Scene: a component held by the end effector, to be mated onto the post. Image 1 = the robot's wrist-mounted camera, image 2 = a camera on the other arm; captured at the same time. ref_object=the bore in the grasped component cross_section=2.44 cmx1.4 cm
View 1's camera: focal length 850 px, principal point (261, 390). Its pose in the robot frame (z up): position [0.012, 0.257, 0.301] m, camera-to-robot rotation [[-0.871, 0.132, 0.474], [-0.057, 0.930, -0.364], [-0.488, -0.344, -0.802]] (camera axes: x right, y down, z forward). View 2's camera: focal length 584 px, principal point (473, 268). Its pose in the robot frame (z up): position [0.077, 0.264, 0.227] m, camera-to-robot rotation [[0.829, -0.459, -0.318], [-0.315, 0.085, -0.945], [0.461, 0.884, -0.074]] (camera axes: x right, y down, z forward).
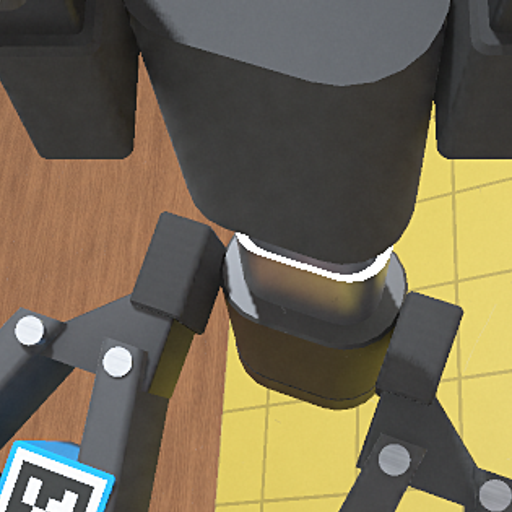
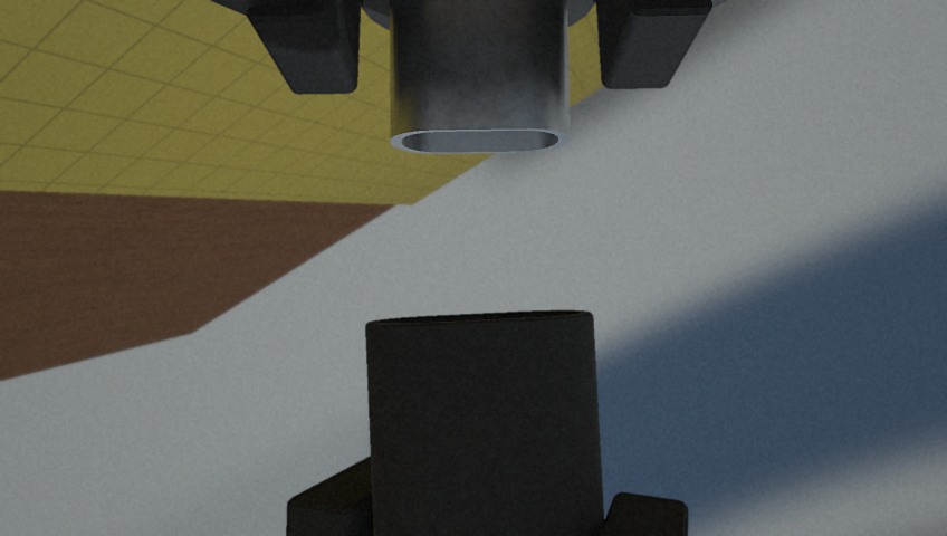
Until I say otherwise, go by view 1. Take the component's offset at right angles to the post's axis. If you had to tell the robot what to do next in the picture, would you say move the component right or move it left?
I'd say move it right.

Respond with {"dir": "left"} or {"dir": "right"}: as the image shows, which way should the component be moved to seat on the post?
{"dir": "right"}

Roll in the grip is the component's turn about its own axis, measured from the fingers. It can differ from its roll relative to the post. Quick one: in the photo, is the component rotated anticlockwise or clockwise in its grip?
It's rotated clockwise in its grip.

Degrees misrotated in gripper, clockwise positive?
+22°

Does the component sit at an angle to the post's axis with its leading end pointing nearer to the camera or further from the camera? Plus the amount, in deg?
0°

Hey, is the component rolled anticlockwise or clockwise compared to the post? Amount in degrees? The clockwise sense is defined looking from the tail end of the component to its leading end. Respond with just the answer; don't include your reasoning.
2° clockwise

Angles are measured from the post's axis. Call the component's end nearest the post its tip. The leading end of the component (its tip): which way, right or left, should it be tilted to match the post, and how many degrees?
Left, 2°

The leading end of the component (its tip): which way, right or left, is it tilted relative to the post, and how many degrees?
Right, 2°

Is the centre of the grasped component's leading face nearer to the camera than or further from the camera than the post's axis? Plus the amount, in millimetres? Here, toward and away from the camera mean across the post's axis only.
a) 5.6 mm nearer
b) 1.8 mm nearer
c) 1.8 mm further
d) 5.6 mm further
a

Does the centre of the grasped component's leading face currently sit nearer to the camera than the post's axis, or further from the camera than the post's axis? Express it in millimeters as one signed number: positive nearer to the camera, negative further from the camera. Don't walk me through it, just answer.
+5.6

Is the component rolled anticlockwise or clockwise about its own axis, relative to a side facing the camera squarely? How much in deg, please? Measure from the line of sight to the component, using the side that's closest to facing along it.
26° clockwise
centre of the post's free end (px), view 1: (313, 227)
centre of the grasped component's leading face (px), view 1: (300, 183)
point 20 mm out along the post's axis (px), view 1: (313, 153)
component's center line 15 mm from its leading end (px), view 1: (293, 107)
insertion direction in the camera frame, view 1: [0.06, 0.27, 0.96]
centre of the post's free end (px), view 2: (479, 142)
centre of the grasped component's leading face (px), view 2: (478, 316)
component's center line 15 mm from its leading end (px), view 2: (484, 440)
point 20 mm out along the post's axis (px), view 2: (481, 292)
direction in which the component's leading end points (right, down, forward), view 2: [-0.05, -1.00, 0.03]
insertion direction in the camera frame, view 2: [-0.01, -1.00, 0.02]
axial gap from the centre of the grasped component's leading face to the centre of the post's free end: 22.7 mm
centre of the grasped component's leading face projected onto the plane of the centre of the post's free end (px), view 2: (476, 131)
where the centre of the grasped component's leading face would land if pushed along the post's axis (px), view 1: (302, 263)

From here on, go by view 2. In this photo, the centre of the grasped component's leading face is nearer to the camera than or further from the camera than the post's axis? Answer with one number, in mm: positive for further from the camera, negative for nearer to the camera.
-5.8

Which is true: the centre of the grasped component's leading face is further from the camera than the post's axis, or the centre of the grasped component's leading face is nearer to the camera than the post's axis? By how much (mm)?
5.8 mm nearer

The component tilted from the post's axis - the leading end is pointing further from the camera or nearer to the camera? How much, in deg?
0°
